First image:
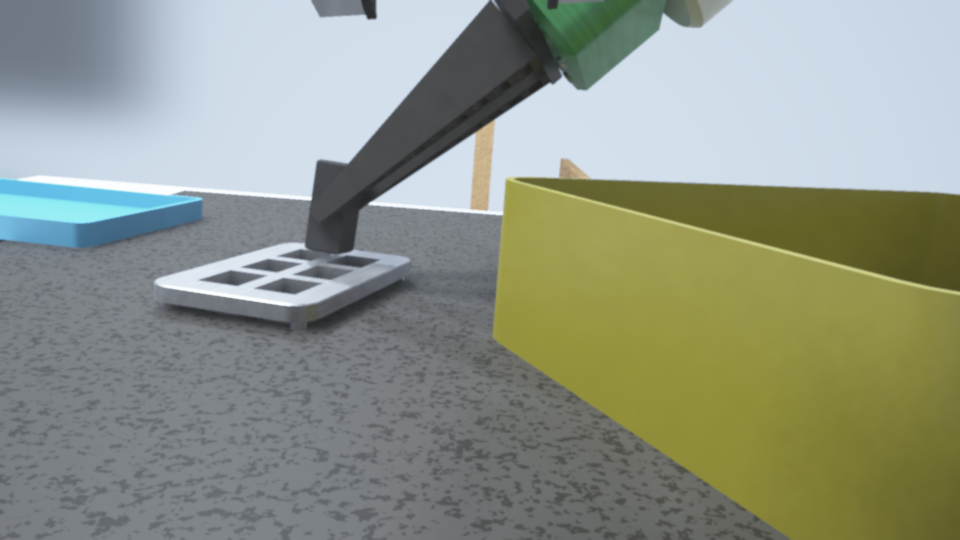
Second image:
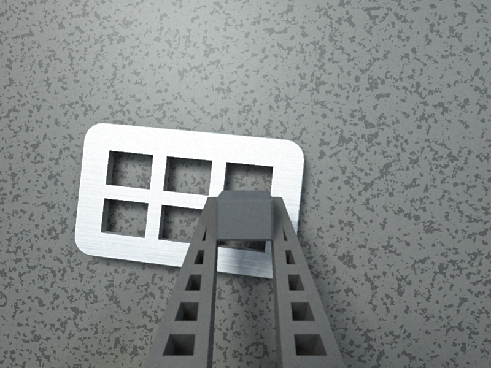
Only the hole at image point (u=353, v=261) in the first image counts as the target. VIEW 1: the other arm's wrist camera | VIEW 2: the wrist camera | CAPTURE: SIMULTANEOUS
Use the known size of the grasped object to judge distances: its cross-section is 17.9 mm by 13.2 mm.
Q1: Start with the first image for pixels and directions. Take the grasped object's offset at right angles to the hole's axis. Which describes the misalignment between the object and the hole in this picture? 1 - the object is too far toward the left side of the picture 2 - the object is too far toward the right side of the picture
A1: 1
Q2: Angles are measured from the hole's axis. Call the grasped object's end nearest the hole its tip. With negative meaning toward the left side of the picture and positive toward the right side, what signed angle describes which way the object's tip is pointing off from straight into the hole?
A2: -5.8°
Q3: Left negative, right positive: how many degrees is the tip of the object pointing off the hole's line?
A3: -5.8°
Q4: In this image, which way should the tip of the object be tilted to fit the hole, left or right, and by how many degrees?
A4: Right, 5.8 degrees
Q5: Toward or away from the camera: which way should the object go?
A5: Toward the camera
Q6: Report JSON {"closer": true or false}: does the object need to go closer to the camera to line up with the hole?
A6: {"closer": true}
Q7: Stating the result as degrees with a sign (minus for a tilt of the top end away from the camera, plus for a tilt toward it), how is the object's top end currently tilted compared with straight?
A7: -4.1°
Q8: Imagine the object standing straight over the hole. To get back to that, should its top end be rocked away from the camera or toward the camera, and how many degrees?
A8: Toward the camera, 4.1 degrees.
